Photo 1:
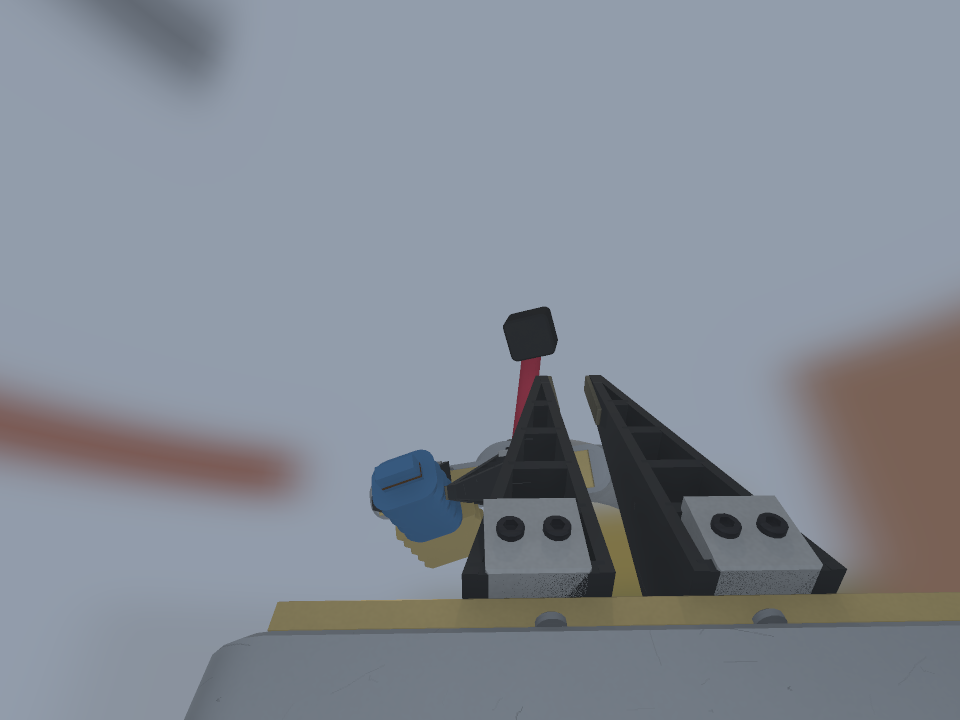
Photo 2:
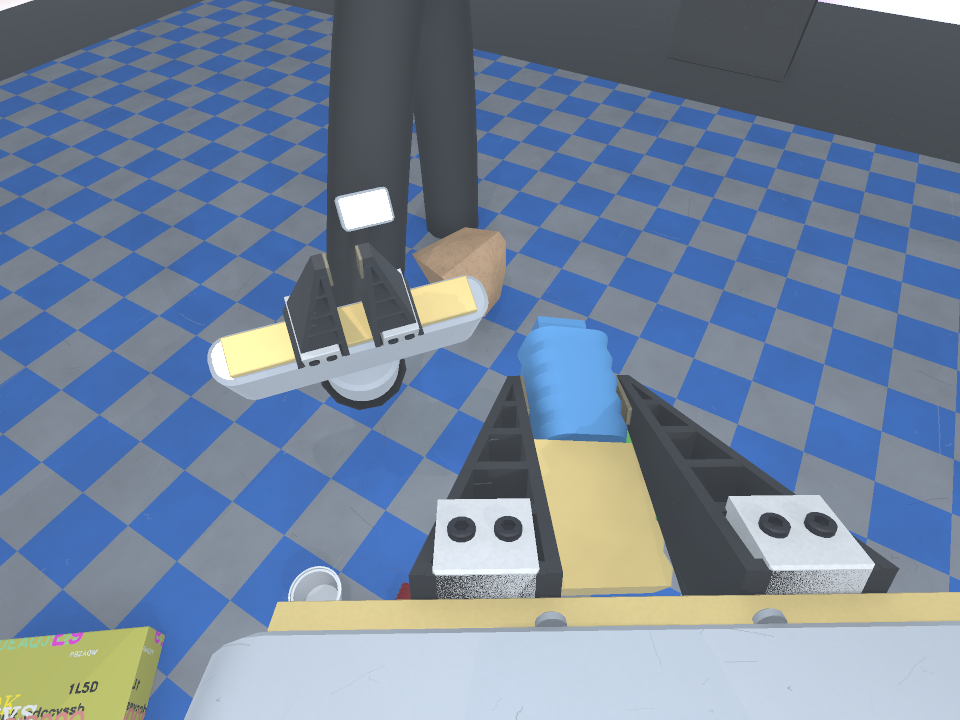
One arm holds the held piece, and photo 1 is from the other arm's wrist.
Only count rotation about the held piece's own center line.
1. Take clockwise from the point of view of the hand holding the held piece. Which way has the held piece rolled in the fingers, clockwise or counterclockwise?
clockwise

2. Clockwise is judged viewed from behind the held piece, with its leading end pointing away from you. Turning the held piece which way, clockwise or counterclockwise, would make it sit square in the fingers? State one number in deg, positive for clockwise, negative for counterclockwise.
-13

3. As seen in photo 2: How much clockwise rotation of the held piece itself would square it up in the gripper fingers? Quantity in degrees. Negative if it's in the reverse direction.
-13
